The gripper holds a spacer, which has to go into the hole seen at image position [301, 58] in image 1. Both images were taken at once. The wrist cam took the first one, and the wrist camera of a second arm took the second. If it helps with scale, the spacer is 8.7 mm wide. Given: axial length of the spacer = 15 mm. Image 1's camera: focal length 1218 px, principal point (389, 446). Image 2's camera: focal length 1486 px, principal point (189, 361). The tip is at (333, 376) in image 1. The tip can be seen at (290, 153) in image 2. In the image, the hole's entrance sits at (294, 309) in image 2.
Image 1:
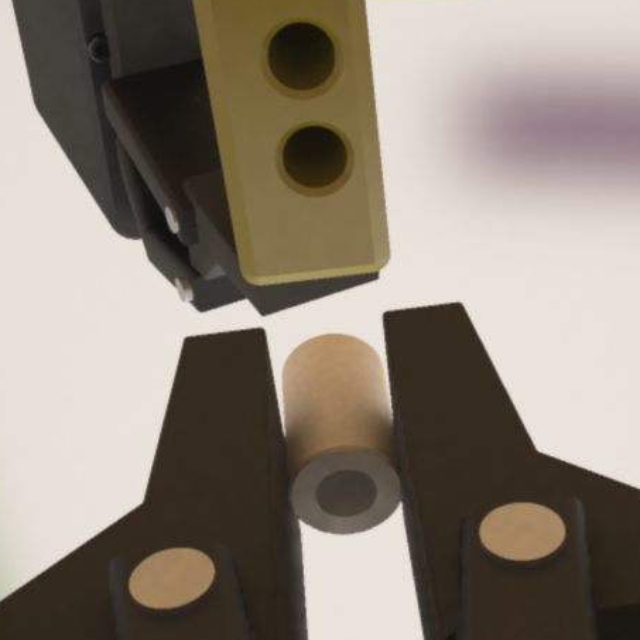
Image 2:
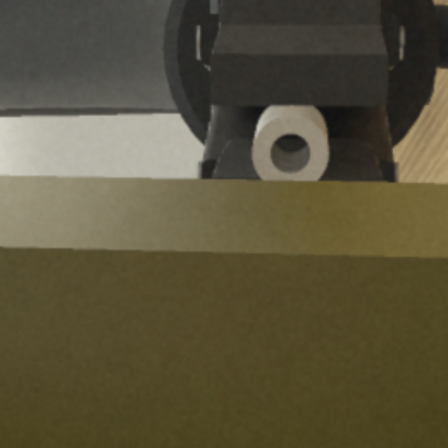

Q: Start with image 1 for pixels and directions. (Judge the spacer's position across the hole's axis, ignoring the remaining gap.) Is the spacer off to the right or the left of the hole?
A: It's off to the right.
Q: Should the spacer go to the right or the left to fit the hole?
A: It should go to the left.
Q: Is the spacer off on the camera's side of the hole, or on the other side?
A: the other side
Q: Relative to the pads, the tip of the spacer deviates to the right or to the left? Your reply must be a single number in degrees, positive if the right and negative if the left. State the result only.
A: 0
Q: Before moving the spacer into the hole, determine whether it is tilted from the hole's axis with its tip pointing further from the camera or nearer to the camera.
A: Nearer
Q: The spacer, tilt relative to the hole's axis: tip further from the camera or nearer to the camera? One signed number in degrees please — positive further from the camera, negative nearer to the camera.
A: -4
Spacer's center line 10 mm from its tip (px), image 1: (341, 449)
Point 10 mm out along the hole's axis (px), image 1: (302, 82)
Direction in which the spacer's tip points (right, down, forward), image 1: [-0.10, -0.61, 0.79]
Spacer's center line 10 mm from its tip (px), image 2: (291, 140)
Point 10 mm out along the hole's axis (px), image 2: (304, 278)
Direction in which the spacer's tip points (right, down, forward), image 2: [-0.07, 0.29, -0.95]
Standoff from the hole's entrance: 71.9 mm
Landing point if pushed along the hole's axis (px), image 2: (210, 295)
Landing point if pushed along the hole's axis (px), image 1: (313, 101)
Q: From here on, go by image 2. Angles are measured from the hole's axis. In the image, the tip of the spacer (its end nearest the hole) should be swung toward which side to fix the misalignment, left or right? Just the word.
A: left
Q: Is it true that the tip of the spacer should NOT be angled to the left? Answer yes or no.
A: no
